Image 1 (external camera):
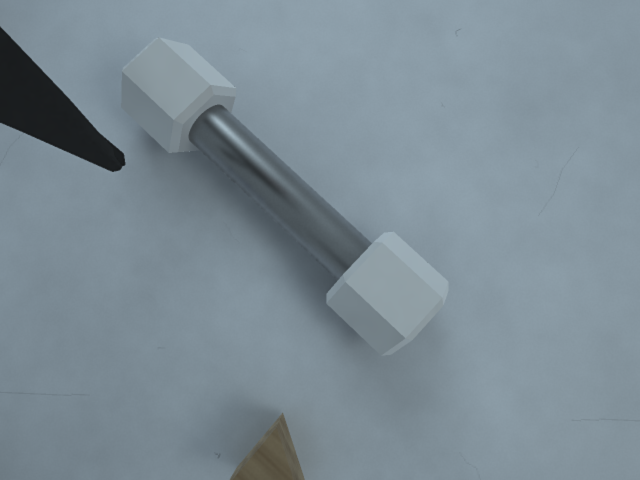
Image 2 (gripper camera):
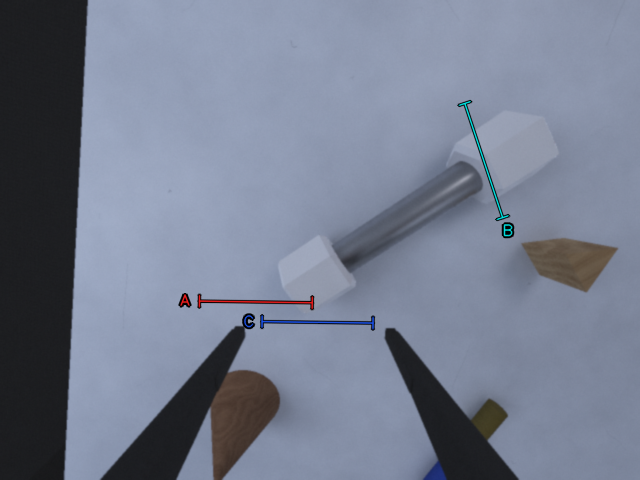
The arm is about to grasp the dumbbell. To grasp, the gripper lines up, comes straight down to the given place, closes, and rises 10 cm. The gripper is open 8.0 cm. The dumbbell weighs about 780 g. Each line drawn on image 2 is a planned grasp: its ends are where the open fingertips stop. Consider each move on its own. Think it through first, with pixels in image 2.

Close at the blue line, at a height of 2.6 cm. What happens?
Open fingertips: (262, 321) and (372, 323)
Way in: clear.
Between the pads: nothing. They close 0.6 cm to the side of it.
Answer: The fingers miss it, and close on air.

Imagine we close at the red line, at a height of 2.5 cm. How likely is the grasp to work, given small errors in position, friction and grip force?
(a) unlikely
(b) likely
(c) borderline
Open fingertips: (199, 301) and (312, 302)
Way in: a finger hits the dumbbell at (312, 309).
Answer: a
